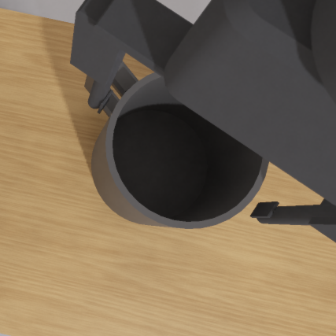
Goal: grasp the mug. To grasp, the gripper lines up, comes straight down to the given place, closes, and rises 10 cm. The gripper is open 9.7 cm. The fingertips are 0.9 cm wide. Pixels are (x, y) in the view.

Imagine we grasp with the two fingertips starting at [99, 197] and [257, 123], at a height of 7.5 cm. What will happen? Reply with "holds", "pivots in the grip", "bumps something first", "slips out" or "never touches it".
holds
